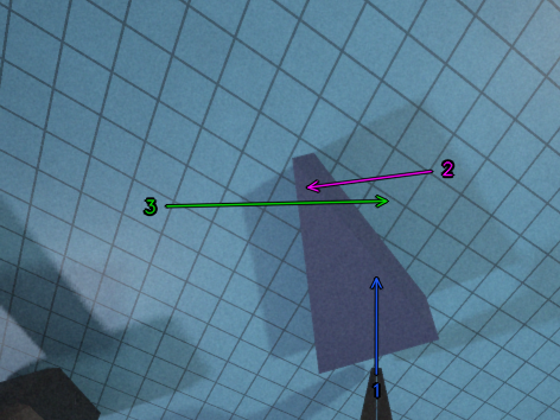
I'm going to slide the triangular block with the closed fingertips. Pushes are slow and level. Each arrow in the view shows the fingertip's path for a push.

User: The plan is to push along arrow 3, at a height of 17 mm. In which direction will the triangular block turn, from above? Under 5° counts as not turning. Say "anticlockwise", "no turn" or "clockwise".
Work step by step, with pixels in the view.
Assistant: The push goes from (166, 206) to (386, 201).
In the view, it goes mostly right.
The center of mass is at (356, 281).
The push's line passes above the center of mass.
Pushing right, above the center of mass, turns it clockwise.
Answer: clockwise
